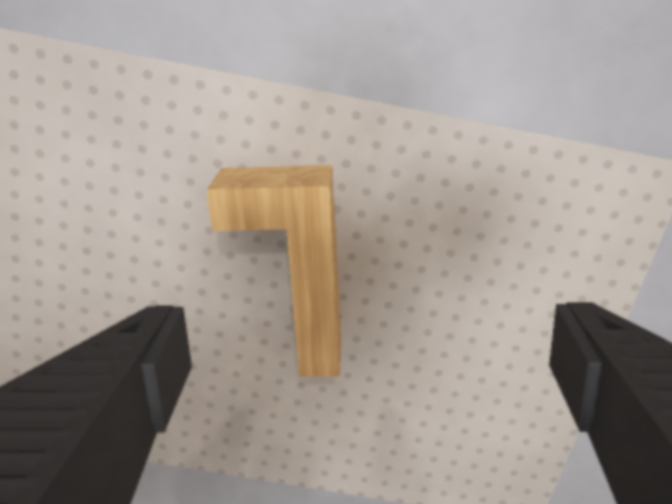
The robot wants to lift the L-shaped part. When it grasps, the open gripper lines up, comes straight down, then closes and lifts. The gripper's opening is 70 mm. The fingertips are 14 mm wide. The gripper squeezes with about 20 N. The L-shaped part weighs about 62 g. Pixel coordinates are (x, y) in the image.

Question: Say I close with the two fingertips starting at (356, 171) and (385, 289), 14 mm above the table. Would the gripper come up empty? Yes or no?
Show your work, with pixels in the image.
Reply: Way in: clear.
Between the pads: nothing. They close 6 mm to the side of it.
Answer: Yes
